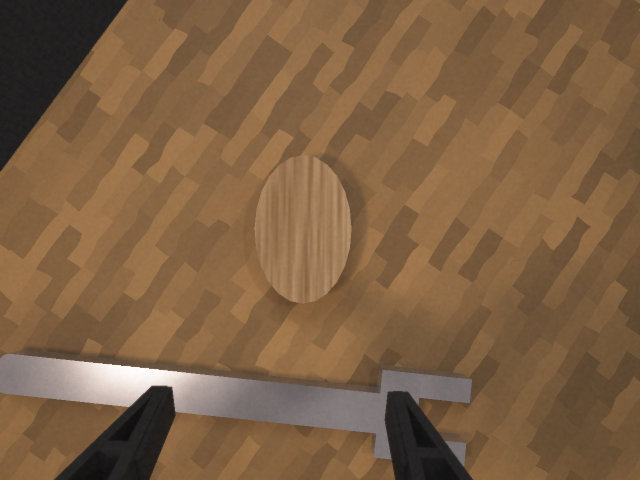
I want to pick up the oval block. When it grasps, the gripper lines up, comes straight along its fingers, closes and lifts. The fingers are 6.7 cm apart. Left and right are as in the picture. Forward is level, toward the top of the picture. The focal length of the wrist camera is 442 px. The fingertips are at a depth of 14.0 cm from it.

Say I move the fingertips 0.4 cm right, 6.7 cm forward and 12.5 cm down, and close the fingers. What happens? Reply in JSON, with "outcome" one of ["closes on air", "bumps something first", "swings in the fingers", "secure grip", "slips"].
{"outcome": "secure grip"}
